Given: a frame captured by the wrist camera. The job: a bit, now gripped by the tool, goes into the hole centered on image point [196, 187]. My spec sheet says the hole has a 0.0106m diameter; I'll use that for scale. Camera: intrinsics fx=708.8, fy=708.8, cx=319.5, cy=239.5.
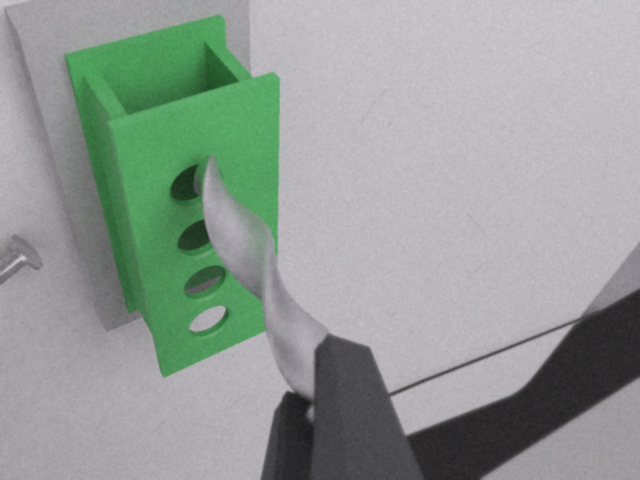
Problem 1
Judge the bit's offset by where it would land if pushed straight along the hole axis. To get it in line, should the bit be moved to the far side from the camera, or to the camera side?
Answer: To the far side from the camera, 5.3 mm.
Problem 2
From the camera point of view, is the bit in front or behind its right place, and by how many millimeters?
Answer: In front, 5.3 mm
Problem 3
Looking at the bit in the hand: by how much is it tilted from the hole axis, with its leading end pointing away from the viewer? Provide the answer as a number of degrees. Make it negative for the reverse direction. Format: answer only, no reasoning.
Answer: -2
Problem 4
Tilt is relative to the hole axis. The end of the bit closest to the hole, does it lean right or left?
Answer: It leans right.
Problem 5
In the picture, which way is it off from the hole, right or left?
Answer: right
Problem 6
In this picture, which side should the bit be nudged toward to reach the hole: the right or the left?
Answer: It should be nudged toward the left.
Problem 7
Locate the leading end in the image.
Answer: (205, 175)
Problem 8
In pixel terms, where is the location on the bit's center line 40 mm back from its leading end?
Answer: (301, 342)
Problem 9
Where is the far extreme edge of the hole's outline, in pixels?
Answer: (207, 201)
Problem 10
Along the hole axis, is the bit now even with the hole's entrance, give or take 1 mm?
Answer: no
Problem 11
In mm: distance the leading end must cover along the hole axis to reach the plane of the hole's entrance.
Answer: 3.7 mm
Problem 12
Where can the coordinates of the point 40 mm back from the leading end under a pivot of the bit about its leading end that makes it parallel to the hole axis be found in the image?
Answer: (315, 326)
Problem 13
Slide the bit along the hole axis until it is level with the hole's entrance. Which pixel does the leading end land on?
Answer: (197, 163)
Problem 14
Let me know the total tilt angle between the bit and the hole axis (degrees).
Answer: 5°
